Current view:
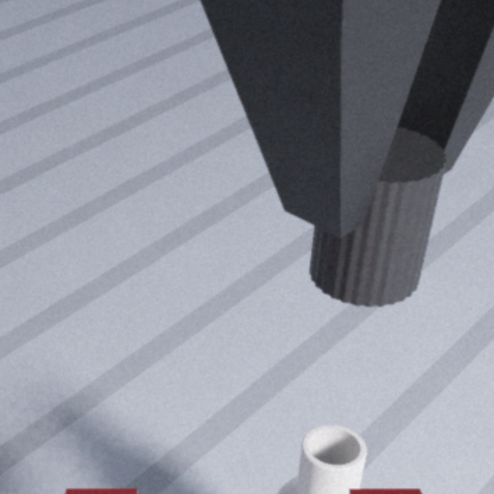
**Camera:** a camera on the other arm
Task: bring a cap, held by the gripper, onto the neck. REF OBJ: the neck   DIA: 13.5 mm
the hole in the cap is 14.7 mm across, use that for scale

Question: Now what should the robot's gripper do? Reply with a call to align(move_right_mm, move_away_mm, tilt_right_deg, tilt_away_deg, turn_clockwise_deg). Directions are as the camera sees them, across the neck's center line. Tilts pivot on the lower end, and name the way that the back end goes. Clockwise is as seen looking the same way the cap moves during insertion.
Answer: align(0.0, 0.0, 0, 0, 0)
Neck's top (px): (334,446)
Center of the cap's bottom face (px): (363,274)
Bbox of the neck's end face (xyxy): [301, 424, 366, 469]
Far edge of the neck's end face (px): (337,425)
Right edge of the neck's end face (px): (366,451)
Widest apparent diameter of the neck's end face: 65 px
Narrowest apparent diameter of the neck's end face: 44 px
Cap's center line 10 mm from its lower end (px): (372,223)
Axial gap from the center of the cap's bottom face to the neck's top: 42 mm
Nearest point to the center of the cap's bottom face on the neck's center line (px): (363,274)
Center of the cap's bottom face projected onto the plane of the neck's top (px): (334,446)
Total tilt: 0°
